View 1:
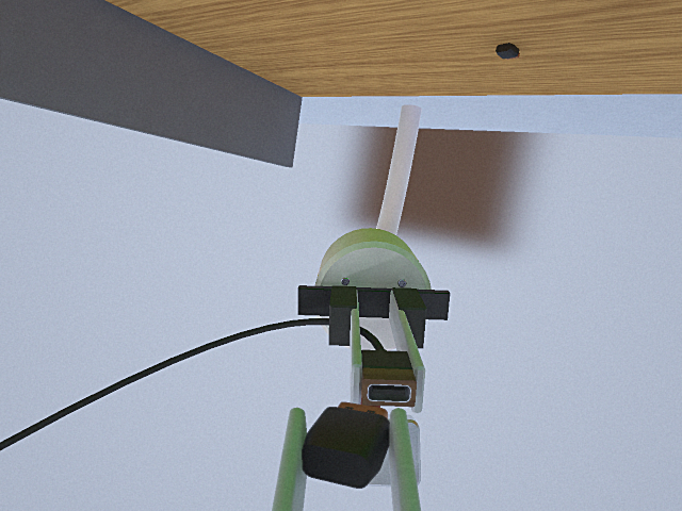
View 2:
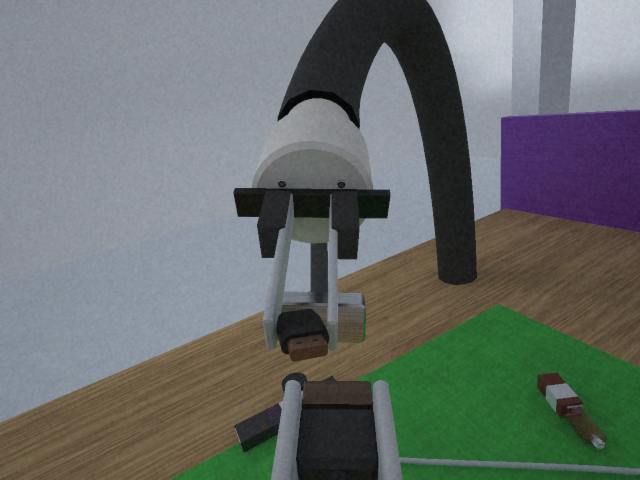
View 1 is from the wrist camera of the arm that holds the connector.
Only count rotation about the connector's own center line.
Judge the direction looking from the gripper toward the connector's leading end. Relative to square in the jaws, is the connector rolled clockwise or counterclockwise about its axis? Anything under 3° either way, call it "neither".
neither

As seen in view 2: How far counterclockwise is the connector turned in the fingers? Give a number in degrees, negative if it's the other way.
1

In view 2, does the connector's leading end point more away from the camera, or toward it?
Toward
